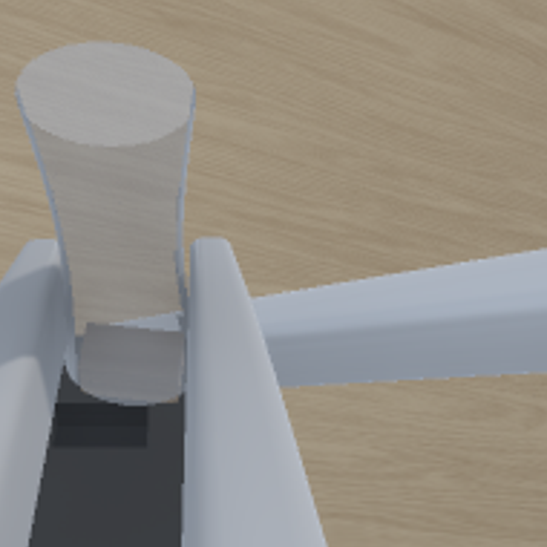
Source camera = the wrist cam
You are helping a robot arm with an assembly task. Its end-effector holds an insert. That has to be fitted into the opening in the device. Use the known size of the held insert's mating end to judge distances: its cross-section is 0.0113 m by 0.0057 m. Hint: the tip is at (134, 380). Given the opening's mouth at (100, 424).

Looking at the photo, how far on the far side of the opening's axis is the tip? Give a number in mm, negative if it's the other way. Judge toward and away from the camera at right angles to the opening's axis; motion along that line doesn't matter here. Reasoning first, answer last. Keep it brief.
Tip at (134, 380), opening at (100, 424)
Gap along the axis ≈ 10.3 mm
Pushed straight in, it lands at (133, 424)
Its miss has a component of 0.0 px away from the camera
Scale that way ≈ 7.38 px/mm
Offset = 0.0 / 7.38 = 0.0 mm
So: 0.0
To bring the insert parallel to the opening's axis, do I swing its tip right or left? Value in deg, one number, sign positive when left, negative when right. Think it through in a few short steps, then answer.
Tip at (134, 380)
50 mm back along its center line: (112, 165)
If it were straight, that would be at (140, 109)
The difference has a component of 27.0 px left
At about 10.7 px/mm, that's 27.0 / 10.7 = 2.5 mm
Its back end leans asin(2.5 / 50) = 3° that way, so its tip points right
So: 3
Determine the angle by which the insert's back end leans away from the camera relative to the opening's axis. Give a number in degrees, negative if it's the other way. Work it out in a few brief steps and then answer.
If it were straight, the insert would be seen about 30° from end-on
It's seen about 23° from end-on
Its back end leans 30 - 23 = 7° toward the camera, so its tip points away from the camera
So: -7
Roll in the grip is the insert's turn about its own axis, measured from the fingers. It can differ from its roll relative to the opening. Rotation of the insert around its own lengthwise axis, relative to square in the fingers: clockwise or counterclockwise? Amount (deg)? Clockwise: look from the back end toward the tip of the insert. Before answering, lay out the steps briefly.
Across its tip, its midline runs from (96, 376) to (172, 384)
Square in the fingers, that would run from (96, 381) to (172, 380)
So it's rolled about 7° clockwise
So: Clockwise, 7°
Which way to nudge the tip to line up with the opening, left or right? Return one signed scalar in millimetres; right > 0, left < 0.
-4.0
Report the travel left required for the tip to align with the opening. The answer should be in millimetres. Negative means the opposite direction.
4.0
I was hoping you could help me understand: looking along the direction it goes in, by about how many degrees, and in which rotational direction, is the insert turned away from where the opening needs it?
7° clockwise
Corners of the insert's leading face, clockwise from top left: (99, 358), (174, 366), (169, 403), (93, 395)
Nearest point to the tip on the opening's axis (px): (100, 381)
